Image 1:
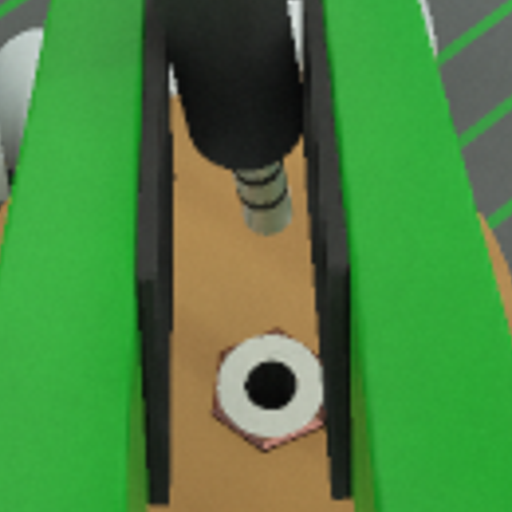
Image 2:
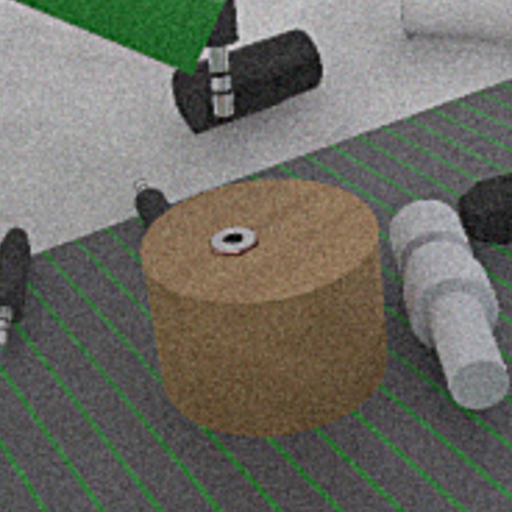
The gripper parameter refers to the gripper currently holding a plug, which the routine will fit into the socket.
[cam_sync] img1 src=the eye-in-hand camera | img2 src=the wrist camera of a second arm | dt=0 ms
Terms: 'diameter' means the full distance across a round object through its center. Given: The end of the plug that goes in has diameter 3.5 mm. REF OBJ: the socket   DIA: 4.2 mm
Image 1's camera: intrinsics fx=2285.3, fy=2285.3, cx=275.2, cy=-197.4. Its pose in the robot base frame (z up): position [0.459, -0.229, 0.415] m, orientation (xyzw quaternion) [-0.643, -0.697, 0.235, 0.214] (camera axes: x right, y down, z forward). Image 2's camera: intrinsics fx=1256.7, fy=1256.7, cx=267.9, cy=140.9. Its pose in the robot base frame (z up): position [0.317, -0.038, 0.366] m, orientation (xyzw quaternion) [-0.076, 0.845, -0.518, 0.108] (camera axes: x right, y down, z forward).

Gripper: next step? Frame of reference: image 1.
Tilt the plug's upper end 5 deg right, pivoting on its tip. Shift the plug 1.4 mm to the near side. Then push it straight in.
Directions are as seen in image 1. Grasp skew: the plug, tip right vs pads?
Yes
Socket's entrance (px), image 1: (271, 385)
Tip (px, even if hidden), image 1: (268, 216)
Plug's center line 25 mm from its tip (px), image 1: (227, 29)
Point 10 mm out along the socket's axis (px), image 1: (270, 332)
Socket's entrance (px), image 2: (233, 238)
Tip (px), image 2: (224, 114)
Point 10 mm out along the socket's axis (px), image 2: (227, 193)
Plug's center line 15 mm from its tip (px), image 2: (216, 36)
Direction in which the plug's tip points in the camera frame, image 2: [0.08, 0.93, 0.36]
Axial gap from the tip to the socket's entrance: 26.5 mm
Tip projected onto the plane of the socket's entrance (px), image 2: (240, 238)
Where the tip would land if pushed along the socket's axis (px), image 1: (270, 368)
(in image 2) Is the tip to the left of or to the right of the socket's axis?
Right
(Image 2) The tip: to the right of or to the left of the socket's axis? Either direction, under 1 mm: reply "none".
Right
